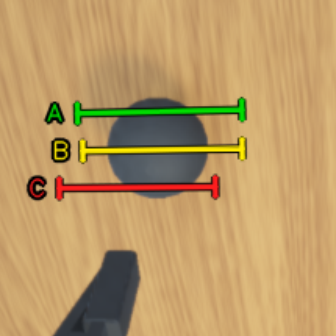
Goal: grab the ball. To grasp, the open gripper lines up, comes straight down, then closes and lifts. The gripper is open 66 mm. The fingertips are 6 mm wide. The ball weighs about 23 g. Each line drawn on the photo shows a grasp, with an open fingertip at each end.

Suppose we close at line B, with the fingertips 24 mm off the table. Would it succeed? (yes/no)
yes
